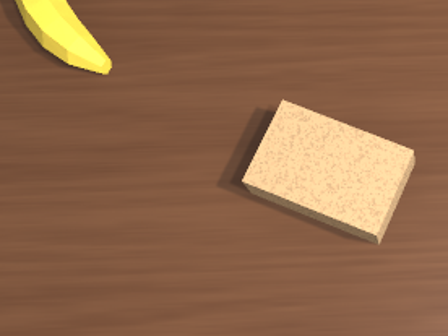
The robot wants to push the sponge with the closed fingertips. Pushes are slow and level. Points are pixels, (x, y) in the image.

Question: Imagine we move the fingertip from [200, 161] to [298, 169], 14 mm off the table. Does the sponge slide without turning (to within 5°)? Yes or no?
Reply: Yes
